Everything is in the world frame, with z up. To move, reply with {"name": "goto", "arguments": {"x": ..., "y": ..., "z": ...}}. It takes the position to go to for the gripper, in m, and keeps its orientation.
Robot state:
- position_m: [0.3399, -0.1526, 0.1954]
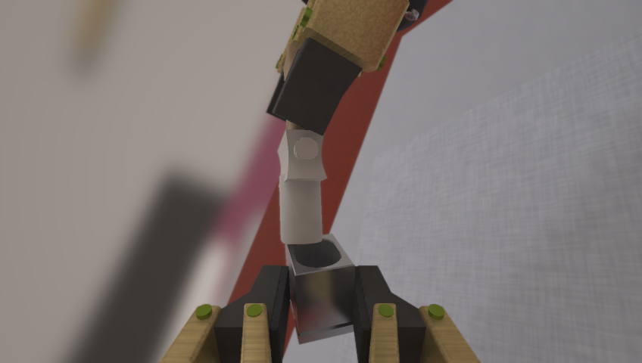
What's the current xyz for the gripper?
[0.3399, -0.1526, 0.1954]
